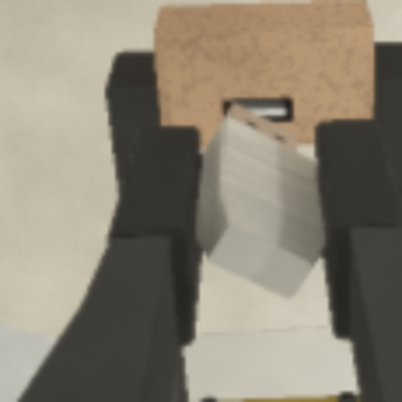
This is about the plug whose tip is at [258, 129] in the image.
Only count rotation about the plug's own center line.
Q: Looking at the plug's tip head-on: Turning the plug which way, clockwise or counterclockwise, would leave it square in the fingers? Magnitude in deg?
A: Clockwise, 31 degrees
